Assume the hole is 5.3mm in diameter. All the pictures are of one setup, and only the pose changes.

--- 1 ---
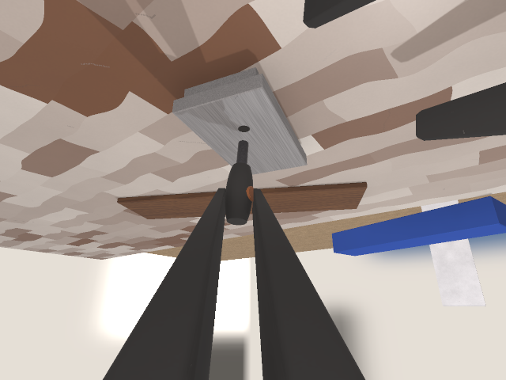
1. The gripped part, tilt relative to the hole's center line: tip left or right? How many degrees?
3 deg right
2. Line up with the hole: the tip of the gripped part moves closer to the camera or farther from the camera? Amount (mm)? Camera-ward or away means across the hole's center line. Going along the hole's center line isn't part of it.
1.8 mm closer
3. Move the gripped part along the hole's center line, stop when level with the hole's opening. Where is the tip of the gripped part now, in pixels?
(243, 131)

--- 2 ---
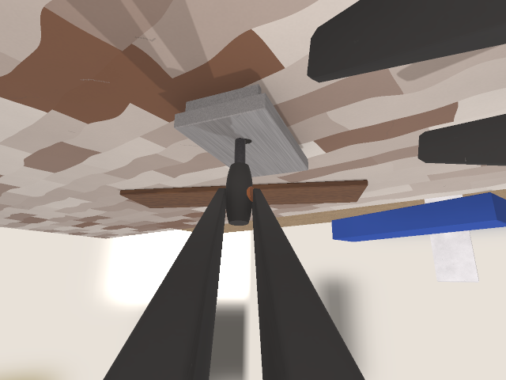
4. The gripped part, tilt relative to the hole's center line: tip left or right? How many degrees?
0 deg
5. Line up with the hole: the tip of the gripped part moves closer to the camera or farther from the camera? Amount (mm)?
2.2 mm farther
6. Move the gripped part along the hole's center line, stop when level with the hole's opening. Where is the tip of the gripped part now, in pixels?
(240, 138)

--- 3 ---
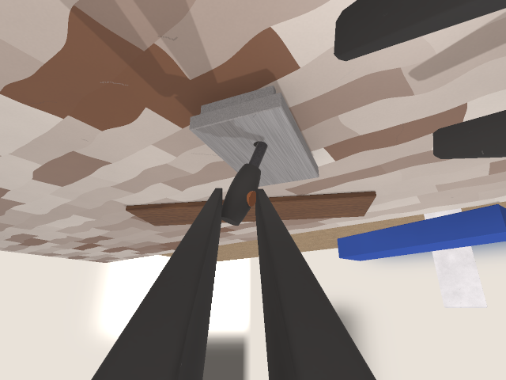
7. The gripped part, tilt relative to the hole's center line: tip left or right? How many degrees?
21 deg right
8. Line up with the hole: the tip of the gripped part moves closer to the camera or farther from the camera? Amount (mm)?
3.6 mm farther
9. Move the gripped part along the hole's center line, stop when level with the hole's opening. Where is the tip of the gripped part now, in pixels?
(262, 140)

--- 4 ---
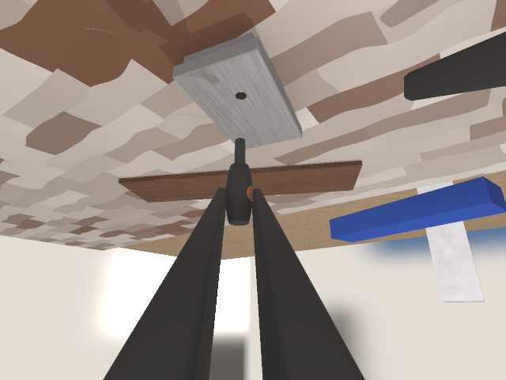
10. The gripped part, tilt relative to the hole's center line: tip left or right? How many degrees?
0 deg
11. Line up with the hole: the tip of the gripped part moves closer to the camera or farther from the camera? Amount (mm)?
0.0 mm
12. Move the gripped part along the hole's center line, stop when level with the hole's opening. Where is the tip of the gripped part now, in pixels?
(241, 95)

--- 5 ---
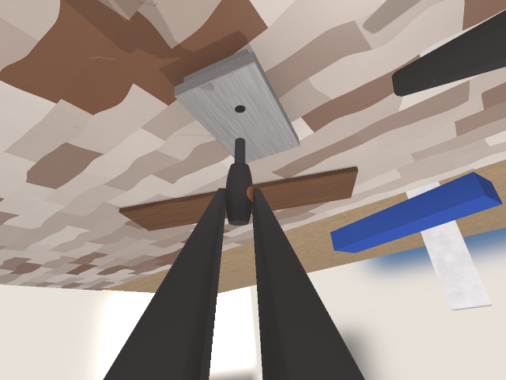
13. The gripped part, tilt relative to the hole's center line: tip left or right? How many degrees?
6 deg right
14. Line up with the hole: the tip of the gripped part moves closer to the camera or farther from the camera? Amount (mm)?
5.8 mm farther
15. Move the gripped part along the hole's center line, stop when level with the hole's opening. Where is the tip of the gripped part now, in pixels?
(236, 100)

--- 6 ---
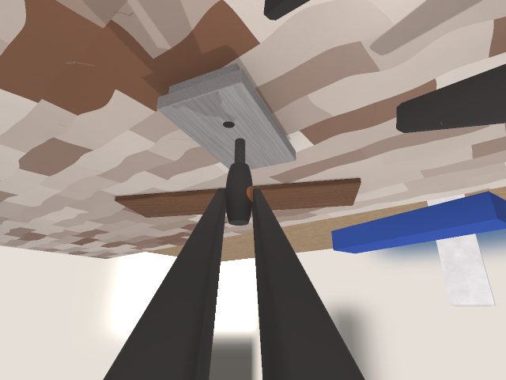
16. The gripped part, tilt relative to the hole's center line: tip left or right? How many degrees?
0 deg
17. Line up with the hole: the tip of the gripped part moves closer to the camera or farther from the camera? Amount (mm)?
1.2 mm farther
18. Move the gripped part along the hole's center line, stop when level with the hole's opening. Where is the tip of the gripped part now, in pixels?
(240, 123)

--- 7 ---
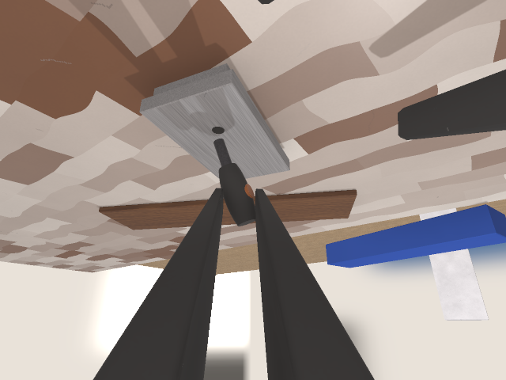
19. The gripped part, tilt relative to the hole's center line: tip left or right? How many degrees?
20 deg left
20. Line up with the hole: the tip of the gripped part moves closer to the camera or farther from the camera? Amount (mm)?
3.2 mm closer
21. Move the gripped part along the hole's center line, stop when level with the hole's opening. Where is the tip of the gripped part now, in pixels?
(218, 134)

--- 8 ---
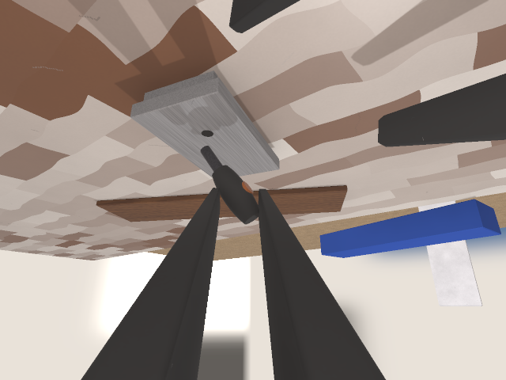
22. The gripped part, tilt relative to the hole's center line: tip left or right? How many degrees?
33 deg left
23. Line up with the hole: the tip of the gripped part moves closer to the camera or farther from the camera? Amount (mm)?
1.6 mm closer
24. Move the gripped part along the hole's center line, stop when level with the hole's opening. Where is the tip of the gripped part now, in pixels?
(205, 135)
